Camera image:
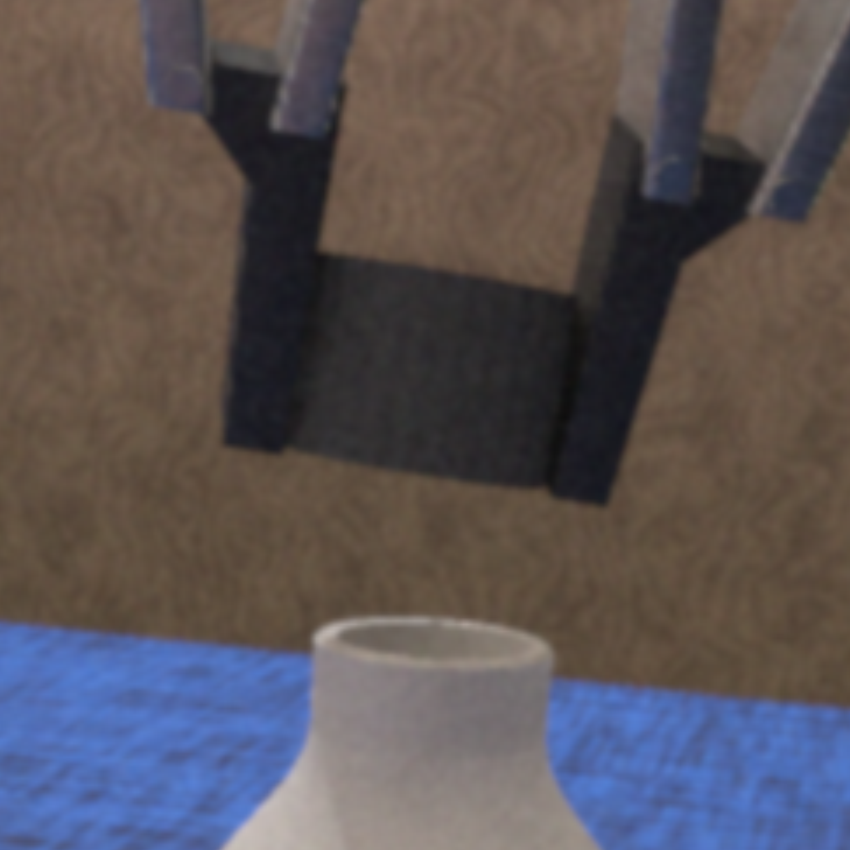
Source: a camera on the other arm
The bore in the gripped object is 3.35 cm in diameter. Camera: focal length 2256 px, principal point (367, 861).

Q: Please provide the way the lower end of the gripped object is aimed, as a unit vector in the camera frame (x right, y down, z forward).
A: [-0.16, 0.96, 0.22]
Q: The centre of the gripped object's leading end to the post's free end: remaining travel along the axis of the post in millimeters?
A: 23.2 mm
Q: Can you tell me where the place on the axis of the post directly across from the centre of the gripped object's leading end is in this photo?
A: (444, 471)
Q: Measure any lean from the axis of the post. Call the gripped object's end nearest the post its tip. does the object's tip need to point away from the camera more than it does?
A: yes
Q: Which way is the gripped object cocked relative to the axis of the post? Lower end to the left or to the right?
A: Left
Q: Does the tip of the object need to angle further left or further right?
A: Further right
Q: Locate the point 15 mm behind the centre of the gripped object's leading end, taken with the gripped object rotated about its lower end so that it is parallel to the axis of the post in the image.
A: (417, 355)
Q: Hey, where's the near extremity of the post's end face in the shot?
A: (433, 662)
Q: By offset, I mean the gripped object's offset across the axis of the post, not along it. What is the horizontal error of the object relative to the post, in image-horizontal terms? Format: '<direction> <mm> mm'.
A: left 4.7 mm
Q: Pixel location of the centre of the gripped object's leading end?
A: (410, 466)
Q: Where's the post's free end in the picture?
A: (433, 640)
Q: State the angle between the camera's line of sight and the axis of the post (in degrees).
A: 80 degrees
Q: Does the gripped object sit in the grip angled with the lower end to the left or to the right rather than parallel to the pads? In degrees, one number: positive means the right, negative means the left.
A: 0
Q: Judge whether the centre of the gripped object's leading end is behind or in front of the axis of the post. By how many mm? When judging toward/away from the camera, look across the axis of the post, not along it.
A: Hard to tell from this view: somewhere between 5.0 mm in front and 6.0 mm behind. A closer look or another angle would help.
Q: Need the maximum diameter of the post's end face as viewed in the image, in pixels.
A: 228 px
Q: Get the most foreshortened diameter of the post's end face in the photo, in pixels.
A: 42 px
